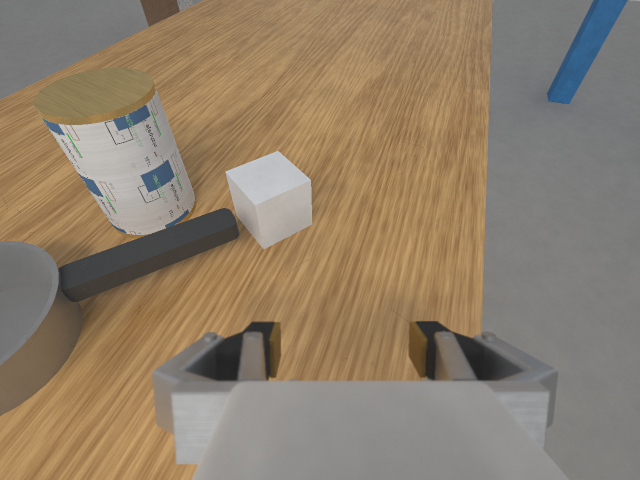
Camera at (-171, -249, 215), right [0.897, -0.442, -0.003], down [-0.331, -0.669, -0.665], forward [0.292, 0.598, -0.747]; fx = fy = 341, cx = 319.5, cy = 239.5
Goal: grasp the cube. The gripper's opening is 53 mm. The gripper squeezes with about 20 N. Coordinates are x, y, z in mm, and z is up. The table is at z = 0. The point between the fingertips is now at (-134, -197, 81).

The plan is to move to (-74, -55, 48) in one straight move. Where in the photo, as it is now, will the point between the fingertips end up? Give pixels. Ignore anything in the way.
(322, 174)

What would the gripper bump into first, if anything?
The cube
